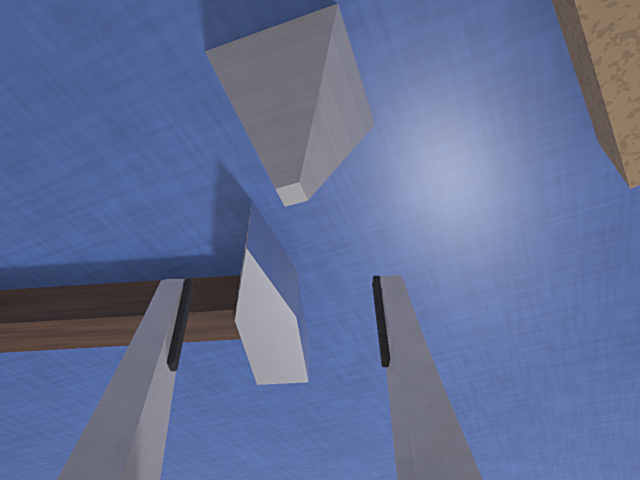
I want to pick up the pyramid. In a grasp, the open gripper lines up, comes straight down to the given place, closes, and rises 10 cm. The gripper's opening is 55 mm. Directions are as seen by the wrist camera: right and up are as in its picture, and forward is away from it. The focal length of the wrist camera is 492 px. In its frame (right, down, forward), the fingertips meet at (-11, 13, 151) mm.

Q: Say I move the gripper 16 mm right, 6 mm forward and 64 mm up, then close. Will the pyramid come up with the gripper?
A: No

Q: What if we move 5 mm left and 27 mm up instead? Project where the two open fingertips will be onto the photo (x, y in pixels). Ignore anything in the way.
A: (176, 194) and (355, 192)

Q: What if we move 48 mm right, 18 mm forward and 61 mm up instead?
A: (347, 100) and (506, 98)

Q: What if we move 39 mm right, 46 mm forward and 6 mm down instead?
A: (320, 288) and (457, 286)

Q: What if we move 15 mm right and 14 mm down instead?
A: (240, 328) and (419, 325)
